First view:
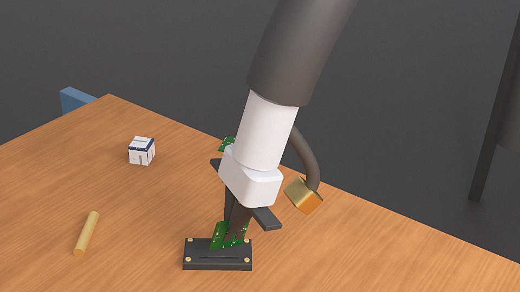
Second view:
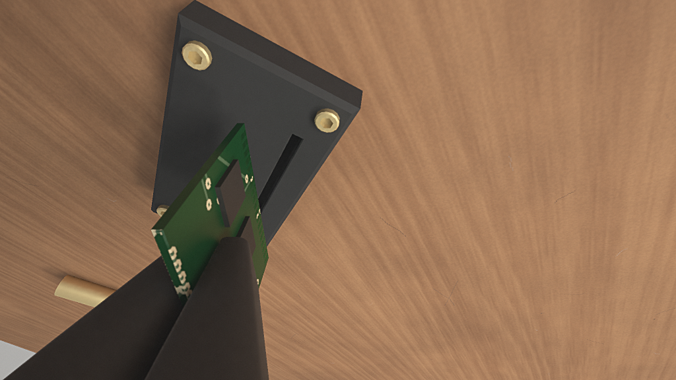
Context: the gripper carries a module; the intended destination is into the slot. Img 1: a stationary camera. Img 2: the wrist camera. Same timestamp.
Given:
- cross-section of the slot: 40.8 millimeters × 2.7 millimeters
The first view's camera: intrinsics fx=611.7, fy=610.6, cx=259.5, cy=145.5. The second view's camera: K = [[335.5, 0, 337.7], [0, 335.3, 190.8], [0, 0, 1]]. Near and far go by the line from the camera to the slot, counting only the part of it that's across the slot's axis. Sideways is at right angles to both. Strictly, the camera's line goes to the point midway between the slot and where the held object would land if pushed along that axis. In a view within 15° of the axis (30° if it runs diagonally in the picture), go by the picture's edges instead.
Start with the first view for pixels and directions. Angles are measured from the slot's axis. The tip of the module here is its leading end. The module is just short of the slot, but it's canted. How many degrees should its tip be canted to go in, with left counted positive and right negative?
-14°

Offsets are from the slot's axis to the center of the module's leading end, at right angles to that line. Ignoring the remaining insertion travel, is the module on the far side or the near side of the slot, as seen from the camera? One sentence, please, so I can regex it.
It is on the far side.

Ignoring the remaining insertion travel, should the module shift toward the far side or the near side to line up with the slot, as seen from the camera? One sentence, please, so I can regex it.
It should shift toward the near side.

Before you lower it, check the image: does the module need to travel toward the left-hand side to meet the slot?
Yes

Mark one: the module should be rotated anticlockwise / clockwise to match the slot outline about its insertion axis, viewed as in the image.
clockwise

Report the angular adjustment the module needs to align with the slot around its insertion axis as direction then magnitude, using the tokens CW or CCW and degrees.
CW 30

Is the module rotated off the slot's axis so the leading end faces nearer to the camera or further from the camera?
Nearer
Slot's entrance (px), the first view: (218, 257)
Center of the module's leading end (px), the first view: (225, 247)
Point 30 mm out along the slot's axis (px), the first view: (219, 235)
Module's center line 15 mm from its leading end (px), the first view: (228, 235)
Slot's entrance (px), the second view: (270, 185)
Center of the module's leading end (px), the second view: (255, 198)
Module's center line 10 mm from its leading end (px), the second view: (243, 223)
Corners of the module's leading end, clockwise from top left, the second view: (237, 123), (244, 123), (268, 256), (263, 256)
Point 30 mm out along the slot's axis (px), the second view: (237, 279)
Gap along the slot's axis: 11.7 mm
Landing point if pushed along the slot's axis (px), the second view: (267, 166)
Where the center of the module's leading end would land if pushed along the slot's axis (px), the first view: (225, 255)
